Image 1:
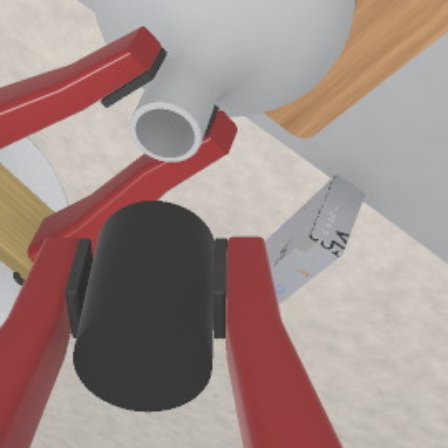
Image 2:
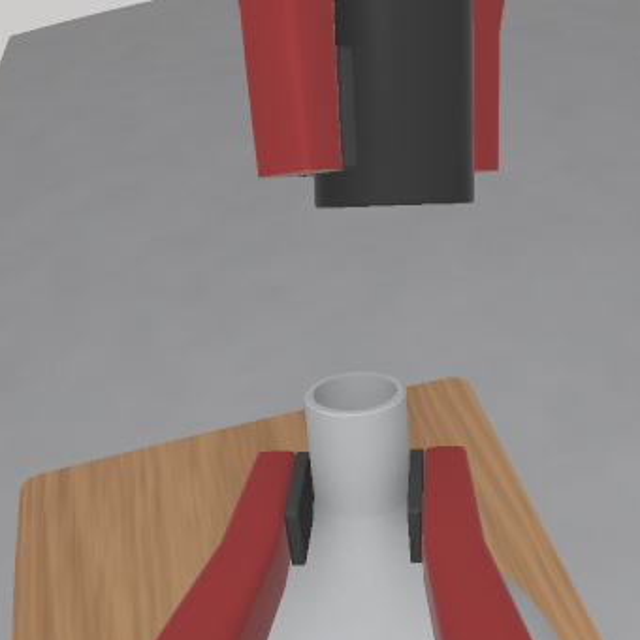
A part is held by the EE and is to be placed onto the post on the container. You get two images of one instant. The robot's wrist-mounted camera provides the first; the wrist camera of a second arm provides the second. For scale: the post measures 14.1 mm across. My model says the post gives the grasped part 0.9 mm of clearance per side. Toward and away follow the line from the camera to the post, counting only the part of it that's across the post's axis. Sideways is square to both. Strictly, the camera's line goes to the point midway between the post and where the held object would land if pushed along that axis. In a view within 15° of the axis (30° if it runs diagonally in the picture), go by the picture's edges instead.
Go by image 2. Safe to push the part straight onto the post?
Not yet. Swing the part's back end 13° towards the camera, pivoting on its leading end. Shift the part 6.5 mm left. Then push it straight on.
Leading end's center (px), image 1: (156, 249)
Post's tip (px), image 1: (164, 133)
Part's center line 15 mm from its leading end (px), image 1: (149, 307)
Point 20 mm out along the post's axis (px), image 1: (136, 204)
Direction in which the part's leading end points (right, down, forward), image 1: [-0.05, -0.62, 0.78]
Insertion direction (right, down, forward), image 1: [0.13, -0.72, 0.68]
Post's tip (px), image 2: (354, 391)
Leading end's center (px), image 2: (394, 205)
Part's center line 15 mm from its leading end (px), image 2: (392, 88)
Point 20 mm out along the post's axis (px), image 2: (345, 250)
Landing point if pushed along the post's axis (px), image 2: (401, 388)
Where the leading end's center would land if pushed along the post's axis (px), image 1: (189, 155)
